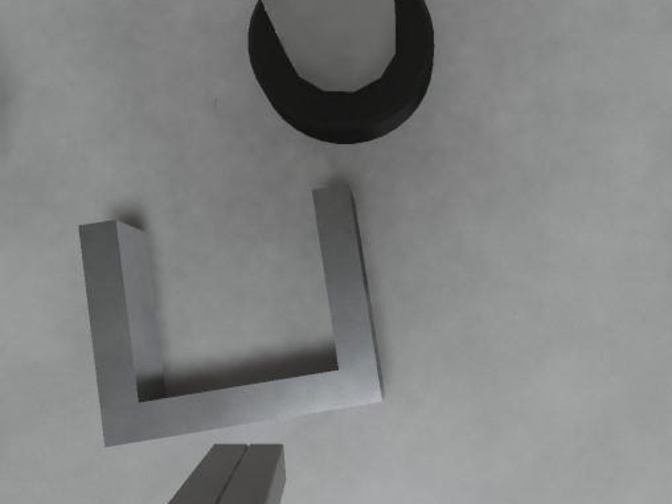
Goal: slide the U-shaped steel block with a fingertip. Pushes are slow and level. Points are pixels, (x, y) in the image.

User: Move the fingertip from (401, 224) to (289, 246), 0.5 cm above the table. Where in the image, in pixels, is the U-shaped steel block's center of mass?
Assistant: (242, 341)

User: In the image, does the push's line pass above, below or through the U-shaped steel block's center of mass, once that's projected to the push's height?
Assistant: Above it

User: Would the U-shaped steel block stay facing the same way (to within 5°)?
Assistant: No.
